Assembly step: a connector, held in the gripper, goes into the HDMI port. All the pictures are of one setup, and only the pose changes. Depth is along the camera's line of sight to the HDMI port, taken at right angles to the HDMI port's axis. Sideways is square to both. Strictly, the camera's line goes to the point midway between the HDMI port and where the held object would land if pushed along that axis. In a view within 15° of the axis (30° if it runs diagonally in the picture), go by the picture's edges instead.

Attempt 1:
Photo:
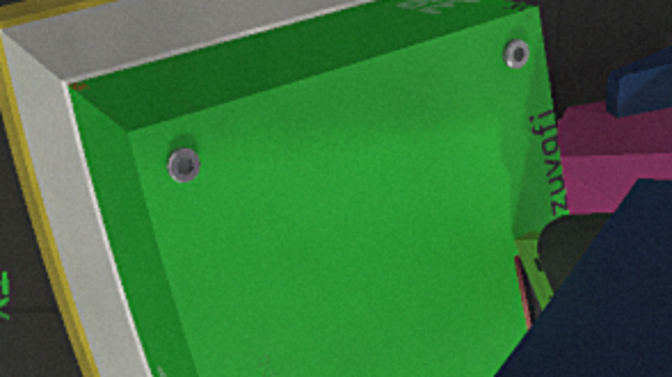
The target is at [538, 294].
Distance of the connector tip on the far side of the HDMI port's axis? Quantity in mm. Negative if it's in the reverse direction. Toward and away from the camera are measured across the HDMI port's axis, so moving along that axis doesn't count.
-3
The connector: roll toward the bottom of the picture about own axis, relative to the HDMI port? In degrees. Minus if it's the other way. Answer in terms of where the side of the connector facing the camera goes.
+3
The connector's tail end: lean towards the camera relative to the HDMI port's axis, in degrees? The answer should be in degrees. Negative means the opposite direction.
+13
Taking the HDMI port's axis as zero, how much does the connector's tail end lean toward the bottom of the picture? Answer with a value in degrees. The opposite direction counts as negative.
-11
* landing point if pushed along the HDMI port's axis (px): [530, 271]

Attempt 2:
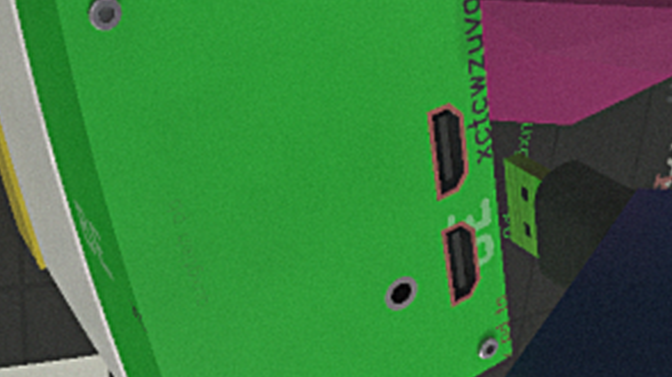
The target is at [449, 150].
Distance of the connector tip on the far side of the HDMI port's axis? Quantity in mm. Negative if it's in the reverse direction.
0
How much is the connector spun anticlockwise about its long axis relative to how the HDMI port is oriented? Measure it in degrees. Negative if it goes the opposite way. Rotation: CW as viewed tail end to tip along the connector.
0
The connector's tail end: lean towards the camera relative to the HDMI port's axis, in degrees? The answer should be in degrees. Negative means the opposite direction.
0
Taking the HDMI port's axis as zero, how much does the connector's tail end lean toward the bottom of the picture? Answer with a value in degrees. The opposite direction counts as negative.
0
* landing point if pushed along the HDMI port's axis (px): [449, 150]

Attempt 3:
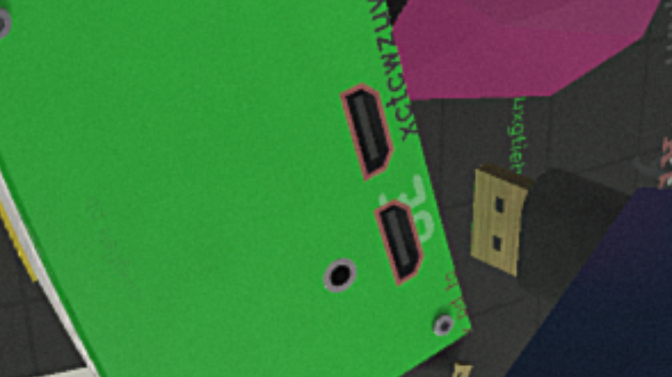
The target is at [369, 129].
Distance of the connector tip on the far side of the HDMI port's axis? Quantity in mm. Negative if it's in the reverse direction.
+2
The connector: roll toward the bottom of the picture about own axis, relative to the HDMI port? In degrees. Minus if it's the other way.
-12
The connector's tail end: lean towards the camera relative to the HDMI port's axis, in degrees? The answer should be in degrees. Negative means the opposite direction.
-17
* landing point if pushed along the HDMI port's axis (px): [374, 139]

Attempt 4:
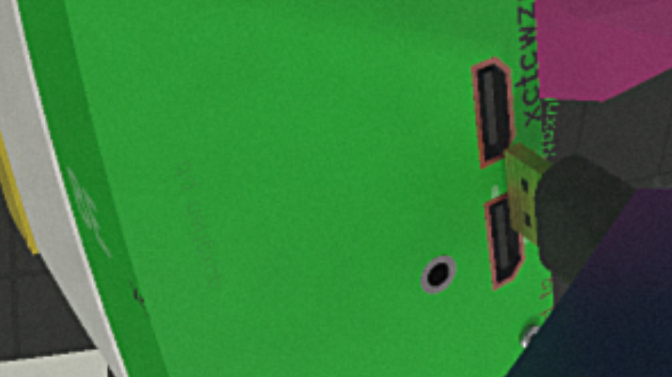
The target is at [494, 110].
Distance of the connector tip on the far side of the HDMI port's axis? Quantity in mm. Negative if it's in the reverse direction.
+10
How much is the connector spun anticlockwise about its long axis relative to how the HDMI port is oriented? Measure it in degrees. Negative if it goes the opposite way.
+3
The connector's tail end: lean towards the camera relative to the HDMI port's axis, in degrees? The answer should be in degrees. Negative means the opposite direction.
-2
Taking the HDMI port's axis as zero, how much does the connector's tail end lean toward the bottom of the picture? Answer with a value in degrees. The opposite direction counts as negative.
+3
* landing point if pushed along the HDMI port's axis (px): [513, 179]

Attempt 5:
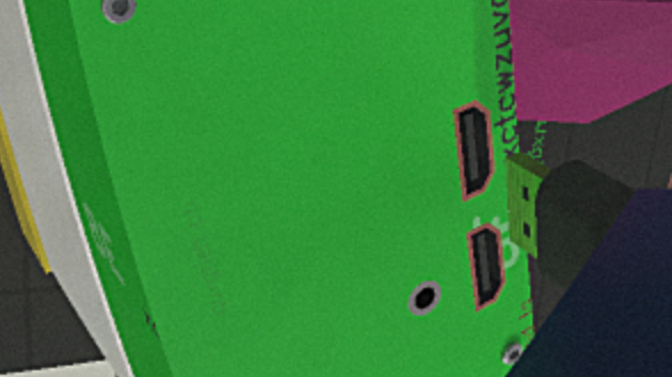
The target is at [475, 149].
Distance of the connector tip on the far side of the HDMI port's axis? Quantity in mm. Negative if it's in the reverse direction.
+2
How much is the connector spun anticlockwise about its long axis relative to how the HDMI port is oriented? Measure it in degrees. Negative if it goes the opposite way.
-2
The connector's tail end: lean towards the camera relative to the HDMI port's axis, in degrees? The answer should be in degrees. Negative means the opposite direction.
0
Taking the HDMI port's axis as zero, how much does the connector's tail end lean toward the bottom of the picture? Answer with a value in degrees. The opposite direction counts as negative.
0
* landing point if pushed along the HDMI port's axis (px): [476, 167]
